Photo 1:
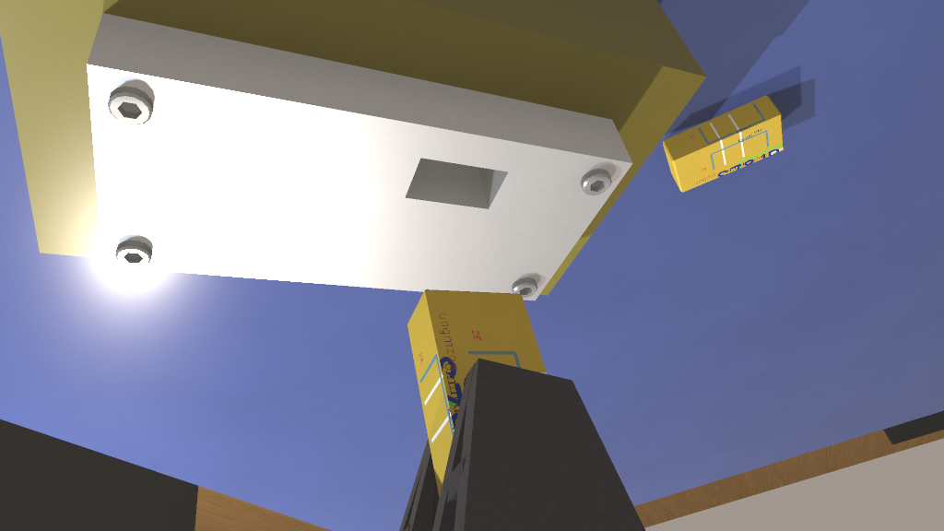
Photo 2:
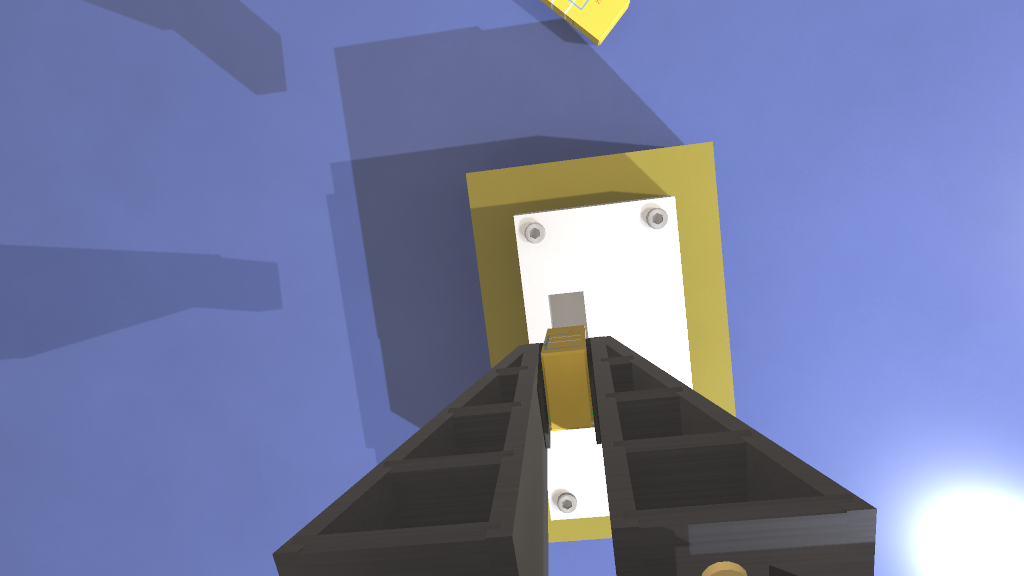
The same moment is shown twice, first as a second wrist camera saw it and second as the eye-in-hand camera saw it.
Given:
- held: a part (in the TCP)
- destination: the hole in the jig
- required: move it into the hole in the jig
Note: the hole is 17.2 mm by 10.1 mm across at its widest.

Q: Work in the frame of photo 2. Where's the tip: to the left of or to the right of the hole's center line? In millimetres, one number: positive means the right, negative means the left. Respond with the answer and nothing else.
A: 0.4
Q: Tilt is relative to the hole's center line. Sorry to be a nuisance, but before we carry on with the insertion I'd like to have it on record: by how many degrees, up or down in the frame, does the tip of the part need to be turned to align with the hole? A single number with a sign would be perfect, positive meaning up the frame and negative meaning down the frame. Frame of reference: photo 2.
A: +2°
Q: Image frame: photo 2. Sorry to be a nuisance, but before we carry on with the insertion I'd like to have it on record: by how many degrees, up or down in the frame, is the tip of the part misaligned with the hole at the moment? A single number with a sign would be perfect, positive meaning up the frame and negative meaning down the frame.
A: -2°
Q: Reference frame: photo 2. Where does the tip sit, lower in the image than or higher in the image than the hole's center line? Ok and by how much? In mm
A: lower, 3.6 mm
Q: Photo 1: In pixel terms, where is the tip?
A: (463, 307)
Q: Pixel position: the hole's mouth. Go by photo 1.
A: (456, 184)
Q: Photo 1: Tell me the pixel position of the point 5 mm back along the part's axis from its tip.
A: (470, 333)
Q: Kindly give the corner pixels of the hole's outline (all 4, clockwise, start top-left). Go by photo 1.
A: (420, 157), (508, 171), (488, 209), (404, 197)
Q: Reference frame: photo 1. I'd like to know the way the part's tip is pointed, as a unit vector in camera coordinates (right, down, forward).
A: [-0.21, -0.78, 0.59]
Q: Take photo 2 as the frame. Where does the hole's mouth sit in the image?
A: (568, 322)
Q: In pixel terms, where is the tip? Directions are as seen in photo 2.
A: (569, 358)
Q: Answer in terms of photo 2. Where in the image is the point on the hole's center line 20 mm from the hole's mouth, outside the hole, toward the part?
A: (568, 337)
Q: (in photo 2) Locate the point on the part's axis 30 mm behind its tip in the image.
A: (567, 387)
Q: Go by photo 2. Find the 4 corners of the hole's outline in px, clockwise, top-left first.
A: (547, 295), (583, 291), (589, 349), (554, 353)
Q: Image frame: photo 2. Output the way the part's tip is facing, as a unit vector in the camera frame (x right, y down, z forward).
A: [0.09, -0.10, 0.99]
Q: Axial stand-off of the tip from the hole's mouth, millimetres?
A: 28.3 mm
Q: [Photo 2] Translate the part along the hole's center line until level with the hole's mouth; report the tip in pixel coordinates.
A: (570, 334)
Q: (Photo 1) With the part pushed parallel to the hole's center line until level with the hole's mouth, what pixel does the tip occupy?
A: (438, 182)
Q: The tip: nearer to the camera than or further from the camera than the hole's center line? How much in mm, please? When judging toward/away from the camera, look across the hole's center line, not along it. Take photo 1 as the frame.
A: nearer, 1.7 mm
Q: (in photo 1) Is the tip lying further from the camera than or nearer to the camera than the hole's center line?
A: nearer
